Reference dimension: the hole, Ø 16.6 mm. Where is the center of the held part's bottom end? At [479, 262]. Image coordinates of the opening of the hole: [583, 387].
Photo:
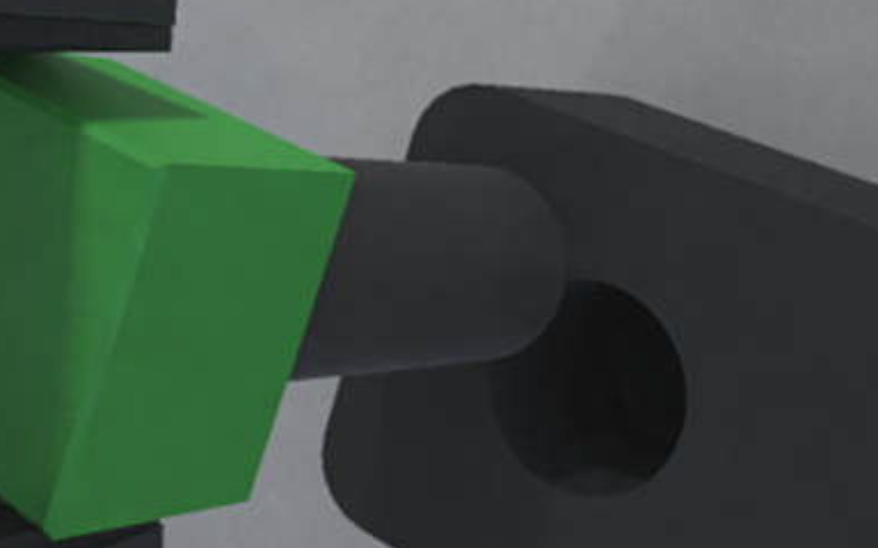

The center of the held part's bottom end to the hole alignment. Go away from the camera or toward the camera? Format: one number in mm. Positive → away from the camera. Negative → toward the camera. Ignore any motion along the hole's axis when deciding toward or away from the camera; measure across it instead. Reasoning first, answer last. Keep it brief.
Tip at [479, 262], hole at [583, 387]
Gap along the axis ≈ 0.4 mm
Pushed straight in, it lands at [481, 261]
Its miss has a component of 78.2 px away from the camera
Scale that way ≈ 11.34 px/mm
Offset = 78.2 / 11.34 = 6.9 mm
Answer: -6.9
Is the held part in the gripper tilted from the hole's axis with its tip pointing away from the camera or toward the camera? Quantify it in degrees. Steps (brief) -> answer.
Tip at [479, 262]
50 mm back along its center line: [26, 272]
If it were straight, that would be at [24, 300]
The difference has a component of 4.5 px toward the camera
At about 12.36 px/mm, that's 4.5 / 12.36 = 0.4 mm
Its back end leans asin(0.4 / 50) = 0° that way
Answer: 0 degrees
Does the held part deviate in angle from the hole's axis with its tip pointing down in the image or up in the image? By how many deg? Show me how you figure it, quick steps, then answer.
Tip at [479, 262]
50 mm back along its center line: [26, 272]
If it were straight, that would be at [24, 300]
The difference has a component of 26.9 px up in the image
At about 17.71 px/mm, that's 26.9 / 17.71 = 1.5 mm
Its back end leans asin(1.5 / 50) = 2° that way, so its tip points down in the image
Answer: down, 2 degrees
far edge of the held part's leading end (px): [399, 276]
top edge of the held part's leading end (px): [464, 167]
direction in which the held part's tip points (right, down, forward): [0.64, 0.08, 0.76]
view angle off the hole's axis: 28 degrees
